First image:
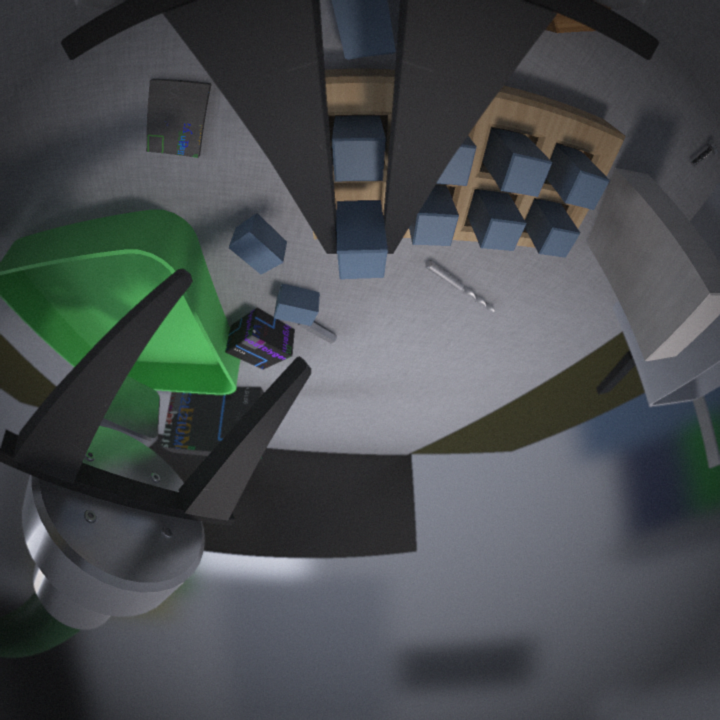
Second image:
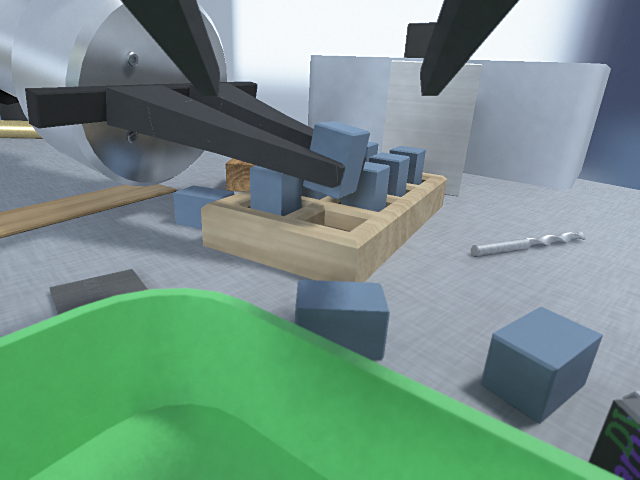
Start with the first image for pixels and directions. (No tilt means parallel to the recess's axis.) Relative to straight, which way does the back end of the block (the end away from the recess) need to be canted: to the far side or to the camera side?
Camera side
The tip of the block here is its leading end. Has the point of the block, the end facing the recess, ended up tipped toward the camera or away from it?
Toward the camera
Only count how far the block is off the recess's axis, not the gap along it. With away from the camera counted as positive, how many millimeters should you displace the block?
3 mm
